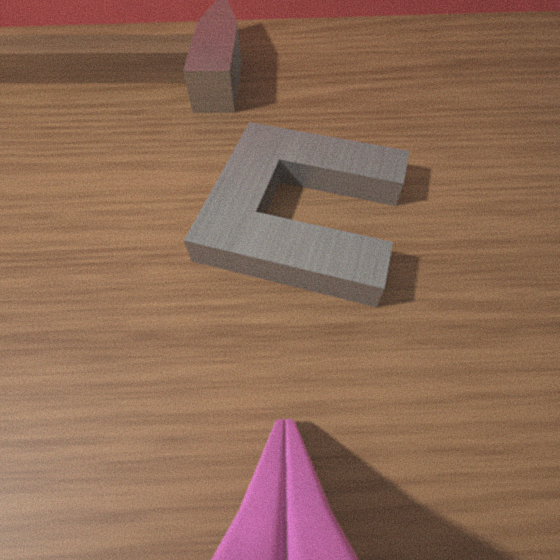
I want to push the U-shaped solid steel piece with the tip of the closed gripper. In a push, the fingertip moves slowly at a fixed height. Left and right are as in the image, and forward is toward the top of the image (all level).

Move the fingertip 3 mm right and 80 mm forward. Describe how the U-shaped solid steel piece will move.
It slides along with almost no turn.

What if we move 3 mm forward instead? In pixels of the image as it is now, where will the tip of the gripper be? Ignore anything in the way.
(285, 413)

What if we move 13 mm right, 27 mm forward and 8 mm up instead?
(322, 333)

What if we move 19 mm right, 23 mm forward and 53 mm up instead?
(368, 266)
